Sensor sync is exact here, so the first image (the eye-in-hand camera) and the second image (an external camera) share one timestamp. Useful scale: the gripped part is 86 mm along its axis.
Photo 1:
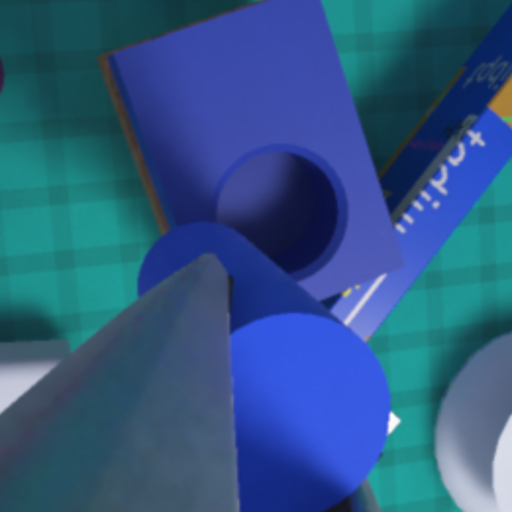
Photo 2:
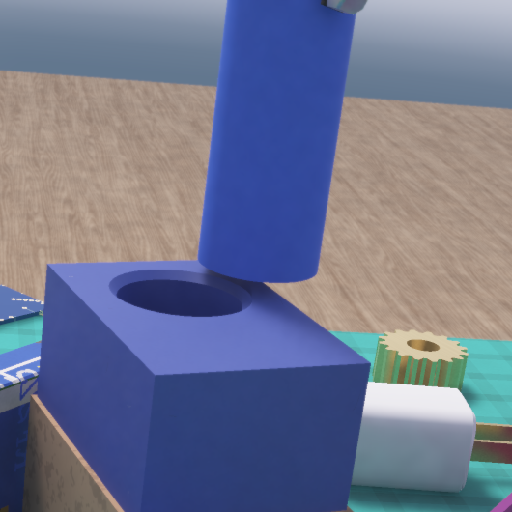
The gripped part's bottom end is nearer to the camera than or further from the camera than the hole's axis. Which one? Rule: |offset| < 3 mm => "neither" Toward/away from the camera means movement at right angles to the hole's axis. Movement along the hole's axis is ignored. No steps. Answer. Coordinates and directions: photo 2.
Further
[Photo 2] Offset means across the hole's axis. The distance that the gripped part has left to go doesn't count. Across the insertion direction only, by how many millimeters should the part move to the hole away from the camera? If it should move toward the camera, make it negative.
-17.6 mm
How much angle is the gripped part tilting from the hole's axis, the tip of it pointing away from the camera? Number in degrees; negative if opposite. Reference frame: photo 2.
0
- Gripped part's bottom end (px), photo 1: (201, 285)
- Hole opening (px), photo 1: (280, 215)
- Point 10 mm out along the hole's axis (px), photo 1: (290, 221)
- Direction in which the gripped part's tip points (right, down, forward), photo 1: [-0.21, -0.11, 0.97]
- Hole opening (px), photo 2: (180, 292)
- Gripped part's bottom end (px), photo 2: (257, 263)
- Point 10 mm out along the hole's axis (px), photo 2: (185, 251)
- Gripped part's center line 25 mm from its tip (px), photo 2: (270, 164)
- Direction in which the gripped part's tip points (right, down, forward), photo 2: [-0.09, 0.93, 0.37]
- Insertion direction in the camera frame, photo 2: [-0.09, 0.93, 0.37]
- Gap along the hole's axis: 3.9 mm
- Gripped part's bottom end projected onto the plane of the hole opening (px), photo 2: (255, 278)
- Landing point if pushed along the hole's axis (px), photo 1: (199, 281)
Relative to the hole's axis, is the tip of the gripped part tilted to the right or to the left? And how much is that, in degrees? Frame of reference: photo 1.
0 deg
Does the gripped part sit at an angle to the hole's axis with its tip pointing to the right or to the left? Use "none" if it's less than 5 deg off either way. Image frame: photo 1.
none
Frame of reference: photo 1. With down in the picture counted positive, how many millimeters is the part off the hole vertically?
15.3 mm
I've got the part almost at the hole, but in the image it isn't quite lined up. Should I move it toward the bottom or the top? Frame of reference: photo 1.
top
